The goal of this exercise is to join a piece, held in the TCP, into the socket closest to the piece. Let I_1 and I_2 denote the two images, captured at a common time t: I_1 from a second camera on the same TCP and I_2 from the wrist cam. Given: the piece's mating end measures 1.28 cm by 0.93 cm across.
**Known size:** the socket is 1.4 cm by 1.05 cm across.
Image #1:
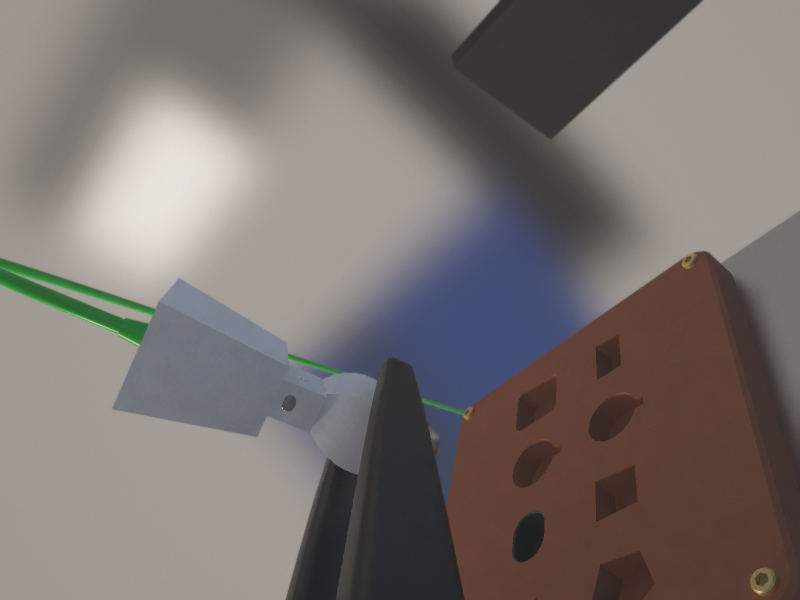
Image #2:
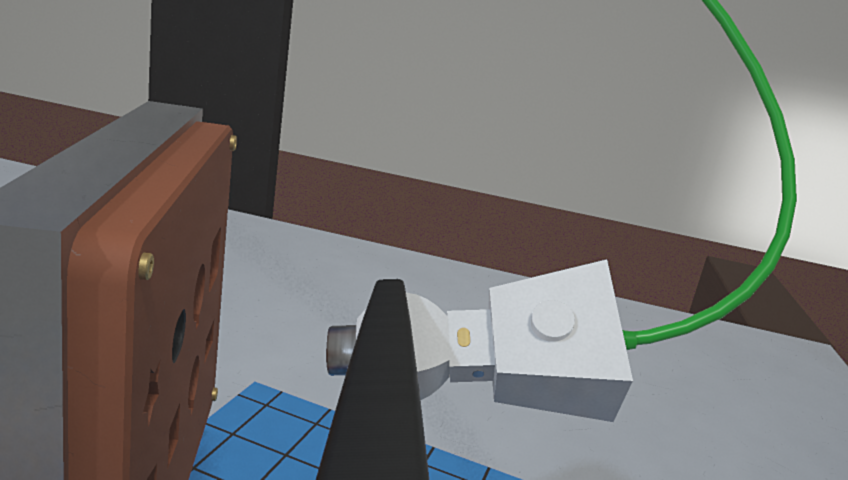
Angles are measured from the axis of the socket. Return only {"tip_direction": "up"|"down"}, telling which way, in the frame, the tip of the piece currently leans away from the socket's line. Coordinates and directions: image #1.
{"tip_direction": "up"}

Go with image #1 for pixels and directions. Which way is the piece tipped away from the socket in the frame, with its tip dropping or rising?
rising

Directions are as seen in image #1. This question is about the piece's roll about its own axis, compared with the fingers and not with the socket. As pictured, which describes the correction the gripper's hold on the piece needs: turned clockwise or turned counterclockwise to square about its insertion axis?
It needs to be turned clockwise.

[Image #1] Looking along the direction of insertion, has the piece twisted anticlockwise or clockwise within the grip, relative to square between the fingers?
anticlockwise

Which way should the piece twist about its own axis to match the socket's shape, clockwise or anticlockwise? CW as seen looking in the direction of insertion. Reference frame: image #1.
clockwise

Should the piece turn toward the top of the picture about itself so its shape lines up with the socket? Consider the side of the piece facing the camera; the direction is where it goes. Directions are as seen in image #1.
no

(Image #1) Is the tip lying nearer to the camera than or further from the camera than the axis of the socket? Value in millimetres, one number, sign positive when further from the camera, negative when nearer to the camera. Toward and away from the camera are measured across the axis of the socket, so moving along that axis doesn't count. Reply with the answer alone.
1

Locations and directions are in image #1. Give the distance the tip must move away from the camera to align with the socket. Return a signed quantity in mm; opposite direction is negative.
-1

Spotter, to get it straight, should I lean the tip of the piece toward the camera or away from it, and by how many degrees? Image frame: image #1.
Away from the camera, 3°

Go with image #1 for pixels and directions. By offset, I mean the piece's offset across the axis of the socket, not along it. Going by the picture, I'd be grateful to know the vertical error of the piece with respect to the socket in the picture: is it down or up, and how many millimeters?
Up, 3 mm

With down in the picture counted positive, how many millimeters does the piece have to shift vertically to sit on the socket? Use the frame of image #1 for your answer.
3 mm

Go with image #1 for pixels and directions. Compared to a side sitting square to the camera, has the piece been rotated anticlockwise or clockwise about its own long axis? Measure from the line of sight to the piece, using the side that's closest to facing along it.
clockwise
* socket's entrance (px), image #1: (528, 535)
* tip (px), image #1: (428, 449)
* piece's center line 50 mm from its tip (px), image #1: (234, 371)
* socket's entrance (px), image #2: (179, 335)
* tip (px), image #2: (329, 350)
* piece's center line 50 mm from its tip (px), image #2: (529, 343)
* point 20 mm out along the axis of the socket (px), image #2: (264, 343)
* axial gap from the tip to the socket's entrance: 36 mm
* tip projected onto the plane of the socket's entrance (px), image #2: (181, 337)
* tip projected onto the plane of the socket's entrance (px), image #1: (533, 525)
